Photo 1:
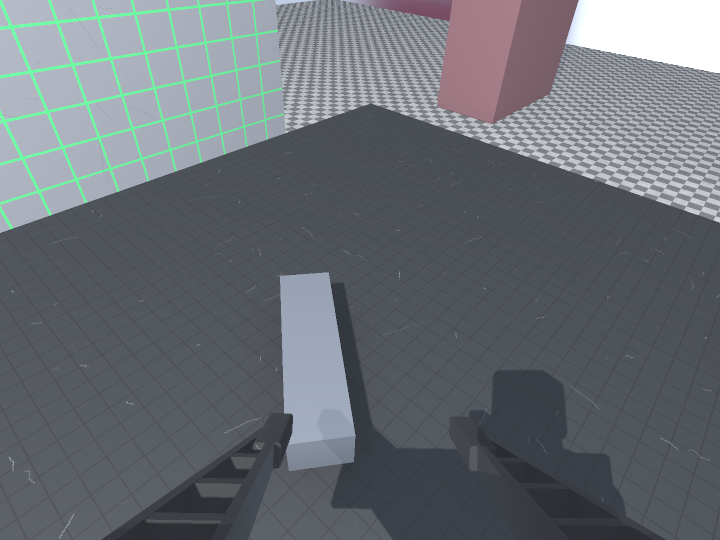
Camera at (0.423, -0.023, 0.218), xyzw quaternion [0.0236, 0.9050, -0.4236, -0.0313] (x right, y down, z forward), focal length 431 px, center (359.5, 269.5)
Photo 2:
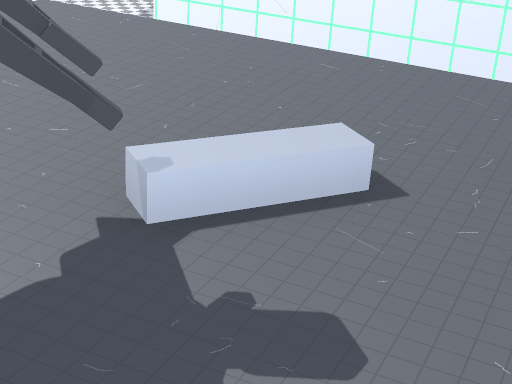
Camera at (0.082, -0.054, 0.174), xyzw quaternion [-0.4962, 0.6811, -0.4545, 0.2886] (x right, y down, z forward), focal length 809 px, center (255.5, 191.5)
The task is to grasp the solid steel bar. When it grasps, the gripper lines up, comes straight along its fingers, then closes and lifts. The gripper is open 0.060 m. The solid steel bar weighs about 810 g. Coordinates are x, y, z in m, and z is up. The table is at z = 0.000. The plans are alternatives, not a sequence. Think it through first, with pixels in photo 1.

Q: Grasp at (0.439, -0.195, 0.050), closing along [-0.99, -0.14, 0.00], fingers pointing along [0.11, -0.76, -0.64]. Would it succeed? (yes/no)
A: Open fingertips: (242, 310) and (352, 297)
Their height above the table: 0.050 m
Way in: clear.
Between the pads: nothing. They close 0.029 m to the side of it.
Answer: no

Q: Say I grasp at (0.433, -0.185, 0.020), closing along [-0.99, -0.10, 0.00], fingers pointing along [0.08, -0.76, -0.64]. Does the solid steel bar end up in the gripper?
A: Open fingertips: (257, 360) and (361, 348)
Their height above the table: 0.020 m
Way in: clear.
The fingers overlap it by 0.013 m from their tips.
Width at the pads: 0.032 m
Once gripped, the pads press on it head-on.
Weight: about 810 g
Center of mass: (311, 356)
The pads can hold that.
Answer: Yes.

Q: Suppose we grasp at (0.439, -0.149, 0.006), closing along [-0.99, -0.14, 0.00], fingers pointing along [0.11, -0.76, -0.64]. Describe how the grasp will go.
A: Open fingertips: (241, 434) and (354, 415)
Their height above the table: 0.006 m
Way in: clear.
The fingers overlap it by 0.030 m from their tips.
Width at the pads: 0.035 m
Once gripped, the pads press on it head-on.
Weight: about 810 g
Center of mass: (311, 356)
That's more twist than the pads can resist.
Answer: It swings in the fingers, since they grip too far from its center of mass.

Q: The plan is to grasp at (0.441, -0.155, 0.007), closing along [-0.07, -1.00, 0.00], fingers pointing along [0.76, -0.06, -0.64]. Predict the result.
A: Open fingertips: (287, 469) and (301, 368)
Their height above the table: 0.007 m
Way in: a finger hits the solid steel bar at (341, 349).
Answer: A finger hits the solid steel bar on the way in.
